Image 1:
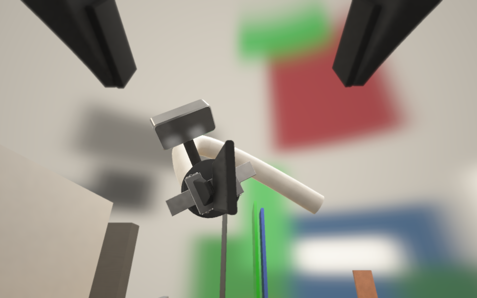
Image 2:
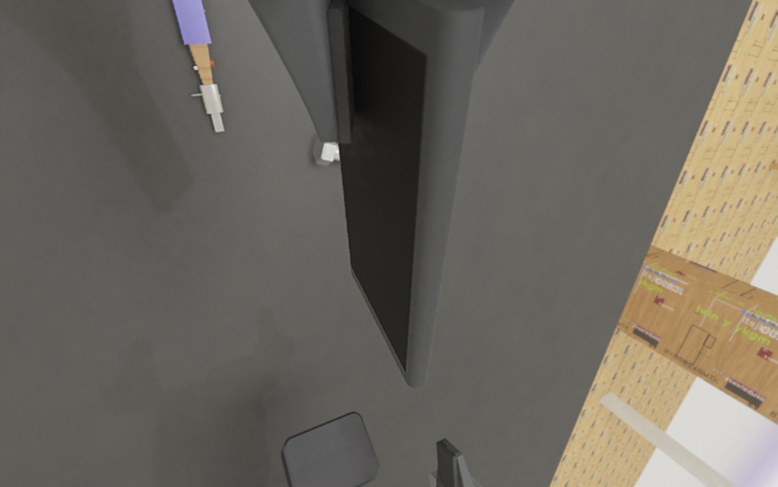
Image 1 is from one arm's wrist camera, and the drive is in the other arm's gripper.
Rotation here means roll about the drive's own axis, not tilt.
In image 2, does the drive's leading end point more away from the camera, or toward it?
Away
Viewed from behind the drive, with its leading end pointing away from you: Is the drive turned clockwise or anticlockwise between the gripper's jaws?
Anticlockwise
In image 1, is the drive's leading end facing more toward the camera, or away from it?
Toward
